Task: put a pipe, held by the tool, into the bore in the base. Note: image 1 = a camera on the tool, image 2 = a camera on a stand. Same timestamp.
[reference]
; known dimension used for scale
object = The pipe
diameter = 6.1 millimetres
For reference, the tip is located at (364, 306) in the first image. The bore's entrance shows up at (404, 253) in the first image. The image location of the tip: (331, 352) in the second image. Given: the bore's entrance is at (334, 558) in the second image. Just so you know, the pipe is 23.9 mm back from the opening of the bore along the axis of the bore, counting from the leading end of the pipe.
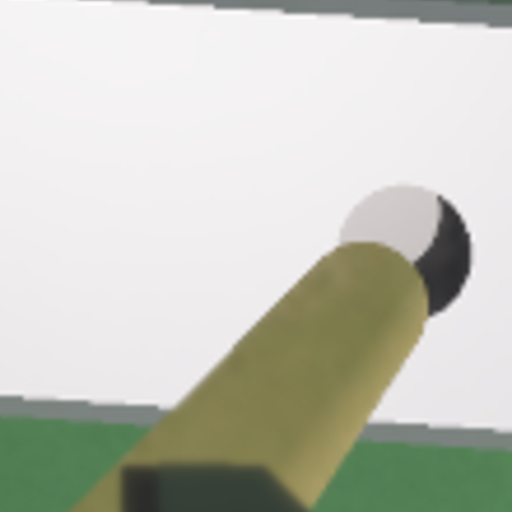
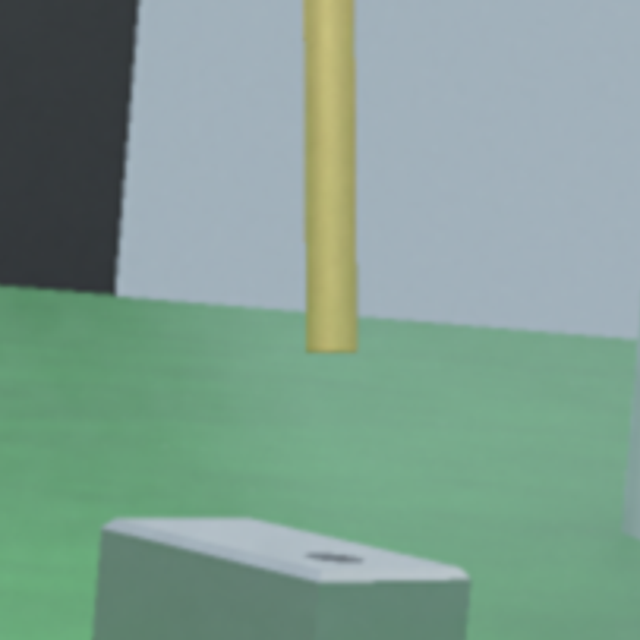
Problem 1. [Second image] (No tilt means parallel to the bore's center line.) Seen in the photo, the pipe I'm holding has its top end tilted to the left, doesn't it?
Yes
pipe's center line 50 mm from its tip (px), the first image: (247, 452)
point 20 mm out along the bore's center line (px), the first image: (429, 292)
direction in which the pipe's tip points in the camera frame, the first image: [0.14, 0.12, 0.98]

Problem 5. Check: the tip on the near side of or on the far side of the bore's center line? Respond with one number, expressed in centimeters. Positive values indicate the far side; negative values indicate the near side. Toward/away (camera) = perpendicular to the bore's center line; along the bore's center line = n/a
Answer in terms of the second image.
0.22
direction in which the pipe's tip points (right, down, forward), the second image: [0.01, 1.00, 0.01]
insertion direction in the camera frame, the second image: [-0.09, 0.99, 0.10]
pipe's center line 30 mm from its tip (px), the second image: (329, 96)
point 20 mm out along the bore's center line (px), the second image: (349, 388)
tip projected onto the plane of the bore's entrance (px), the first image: (341, 258)

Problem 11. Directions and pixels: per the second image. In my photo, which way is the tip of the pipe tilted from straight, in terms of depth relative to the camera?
Toward the camera
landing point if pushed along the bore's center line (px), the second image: (314, 553)
